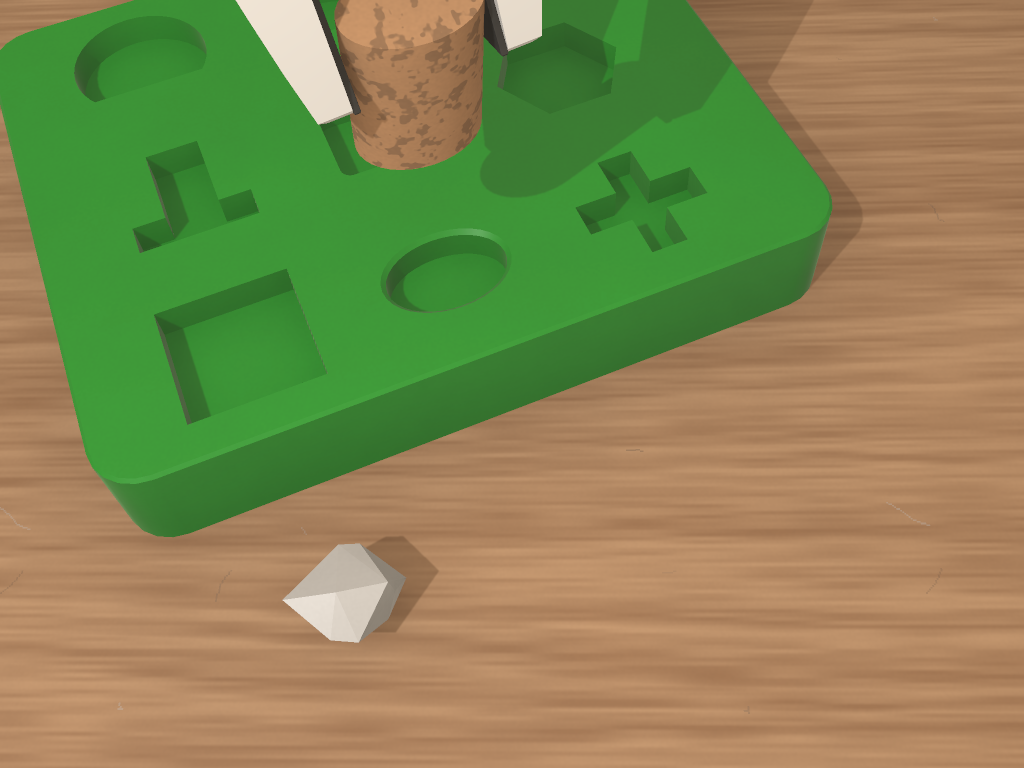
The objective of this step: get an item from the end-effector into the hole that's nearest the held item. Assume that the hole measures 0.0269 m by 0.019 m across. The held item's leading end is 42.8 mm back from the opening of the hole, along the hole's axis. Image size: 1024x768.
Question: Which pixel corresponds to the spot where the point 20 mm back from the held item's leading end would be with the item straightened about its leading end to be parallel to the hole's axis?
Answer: (404, 43)
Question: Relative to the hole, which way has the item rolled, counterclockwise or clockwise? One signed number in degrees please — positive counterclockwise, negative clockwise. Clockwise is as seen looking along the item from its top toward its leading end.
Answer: 0
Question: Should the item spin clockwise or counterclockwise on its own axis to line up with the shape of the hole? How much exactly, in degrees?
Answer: 0°
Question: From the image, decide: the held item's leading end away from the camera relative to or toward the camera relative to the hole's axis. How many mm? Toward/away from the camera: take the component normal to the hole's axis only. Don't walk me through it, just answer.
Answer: 0.5 mm toward
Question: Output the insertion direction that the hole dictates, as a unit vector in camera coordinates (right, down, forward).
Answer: [0.05, 0.53, 0.85]
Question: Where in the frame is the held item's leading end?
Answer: (418, 128)
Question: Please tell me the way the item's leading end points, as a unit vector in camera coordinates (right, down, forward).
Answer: [-0.04, 0.36, 0.93]
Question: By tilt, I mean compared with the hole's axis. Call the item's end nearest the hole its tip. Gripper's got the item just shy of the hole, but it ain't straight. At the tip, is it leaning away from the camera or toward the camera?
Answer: Away
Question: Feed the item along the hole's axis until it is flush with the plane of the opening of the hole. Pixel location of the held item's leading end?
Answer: (441, 272)
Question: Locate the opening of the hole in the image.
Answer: (446, 269)
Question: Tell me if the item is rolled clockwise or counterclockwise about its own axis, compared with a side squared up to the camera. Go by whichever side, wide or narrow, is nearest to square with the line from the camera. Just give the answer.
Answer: counterclockwise
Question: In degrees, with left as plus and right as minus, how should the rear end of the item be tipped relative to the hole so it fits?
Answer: +3°
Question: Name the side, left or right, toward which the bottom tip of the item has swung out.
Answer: left
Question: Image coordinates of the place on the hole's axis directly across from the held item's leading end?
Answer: (423, 126)
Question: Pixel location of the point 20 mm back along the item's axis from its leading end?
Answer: (413, 60)
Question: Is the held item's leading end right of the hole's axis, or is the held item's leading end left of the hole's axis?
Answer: left
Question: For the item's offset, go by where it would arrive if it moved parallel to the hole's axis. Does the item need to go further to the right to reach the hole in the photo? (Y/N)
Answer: Y
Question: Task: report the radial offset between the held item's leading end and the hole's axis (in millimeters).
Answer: 1.1
